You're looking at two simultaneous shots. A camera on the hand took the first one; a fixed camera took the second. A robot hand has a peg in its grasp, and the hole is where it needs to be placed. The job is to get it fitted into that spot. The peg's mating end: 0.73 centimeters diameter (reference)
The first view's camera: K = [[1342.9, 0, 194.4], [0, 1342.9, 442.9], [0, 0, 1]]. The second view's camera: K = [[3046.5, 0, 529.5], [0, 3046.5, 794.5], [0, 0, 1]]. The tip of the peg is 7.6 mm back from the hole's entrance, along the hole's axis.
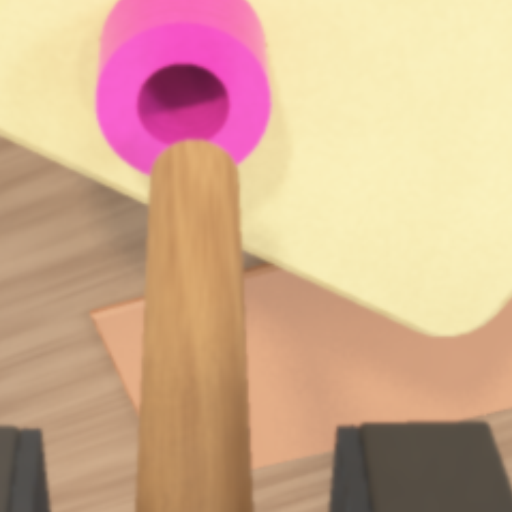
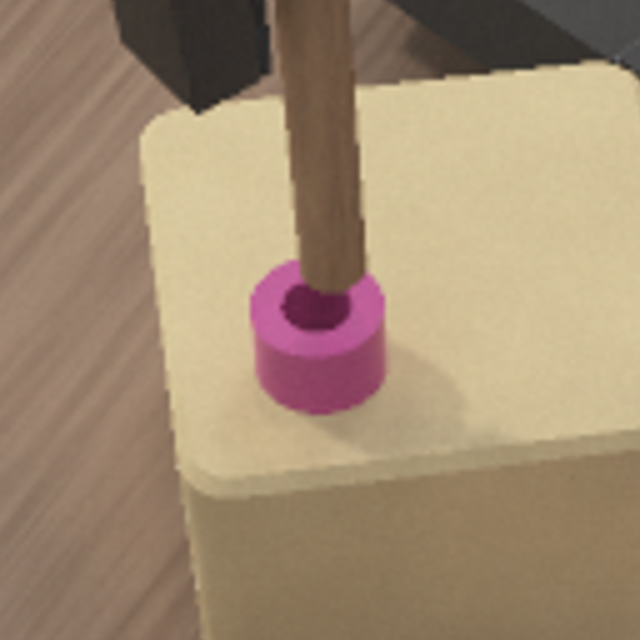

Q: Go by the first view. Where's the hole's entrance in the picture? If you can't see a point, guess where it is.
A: (183, 106)
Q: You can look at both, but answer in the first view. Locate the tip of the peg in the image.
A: (194, 179)
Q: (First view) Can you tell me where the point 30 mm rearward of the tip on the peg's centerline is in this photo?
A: (194, 425)
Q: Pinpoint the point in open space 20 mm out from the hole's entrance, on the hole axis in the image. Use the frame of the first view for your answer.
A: (184, 240)
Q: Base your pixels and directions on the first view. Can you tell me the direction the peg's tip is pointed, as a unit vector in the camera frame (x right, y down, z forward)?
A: [0.00, -0.69, 0.73]
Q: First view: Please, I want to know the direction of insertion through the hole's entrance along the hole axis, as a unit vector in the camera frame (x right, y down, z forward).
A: [-0.01, -0.68, 0.73]
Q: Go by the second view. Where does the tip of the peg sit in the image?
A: (333, 267)
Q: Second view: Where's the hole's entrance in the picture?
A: (317, 305)
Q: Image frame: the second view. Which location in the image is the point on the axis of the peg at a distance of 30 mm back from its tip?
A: (316, 61)
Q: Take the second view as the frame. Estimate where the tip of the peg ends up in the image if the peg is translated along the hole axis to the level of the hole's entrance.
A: (336, 315)
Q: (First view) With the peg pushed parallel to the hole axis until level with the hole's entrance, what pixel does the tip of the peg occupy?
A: (193, 132)
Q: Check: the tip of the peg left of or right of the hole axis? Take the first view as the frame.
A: Right
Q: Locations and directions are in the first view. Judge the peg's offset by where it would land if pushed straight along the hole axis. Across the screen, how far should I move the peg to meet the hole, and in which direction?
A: 0.9 mm to the left
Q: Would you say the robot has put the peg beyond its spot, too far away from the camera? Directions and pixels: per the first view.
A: Yes
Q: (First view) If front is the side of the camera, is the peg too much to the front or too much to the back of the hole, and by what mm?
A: Too much to the back, 2.5 mm.
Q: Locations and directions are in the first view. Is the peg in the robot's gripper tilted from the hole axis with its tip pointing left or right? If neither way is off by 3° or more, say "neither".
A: neither
